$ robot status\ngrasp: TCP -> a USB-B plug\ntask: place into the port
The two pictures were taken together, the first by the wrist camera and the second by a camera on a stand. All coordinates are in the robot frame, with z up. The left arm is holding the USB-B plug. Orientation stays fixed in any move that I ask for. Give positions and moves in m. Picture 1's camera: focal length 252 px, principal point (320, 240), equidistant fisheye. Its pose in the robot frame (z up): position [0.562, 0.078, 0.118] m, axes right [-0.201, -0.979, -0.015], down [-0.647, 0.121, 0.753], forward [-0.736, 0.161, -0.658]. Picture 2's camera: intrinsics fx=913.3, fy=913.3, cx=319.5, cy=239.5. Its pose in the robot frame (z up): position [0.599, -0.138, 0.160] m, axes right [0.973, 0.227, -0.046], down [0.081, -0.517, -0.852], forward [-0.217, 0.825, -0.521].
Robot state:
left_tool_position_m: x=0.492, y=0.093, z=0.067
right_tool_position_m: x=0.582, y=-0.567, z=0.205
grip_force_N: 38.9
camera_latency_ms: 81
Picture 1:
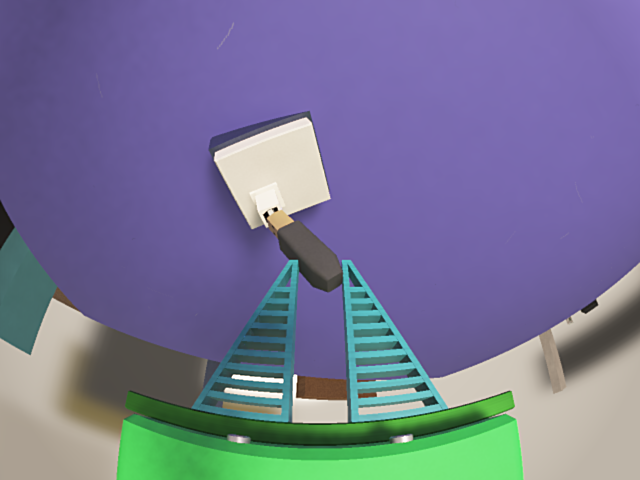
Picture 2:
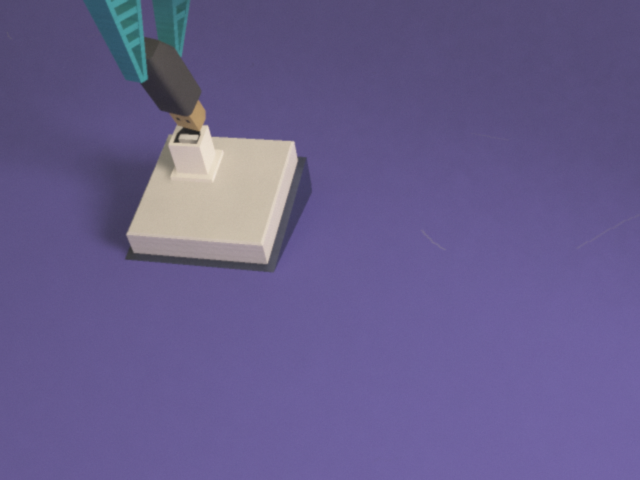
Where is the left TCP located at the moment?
x=0.492, y=0.093, z=0.067

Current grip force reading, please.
38.9 N

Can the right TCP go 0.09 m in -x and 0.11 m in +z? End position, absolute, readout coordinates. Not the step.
x=0.492, y=-0.567, z=0.315

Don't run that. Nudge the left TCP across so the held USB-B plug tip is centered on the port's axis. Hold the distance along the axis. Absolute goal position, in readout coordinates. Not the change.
x=0.488, y=0.094, z=0.067
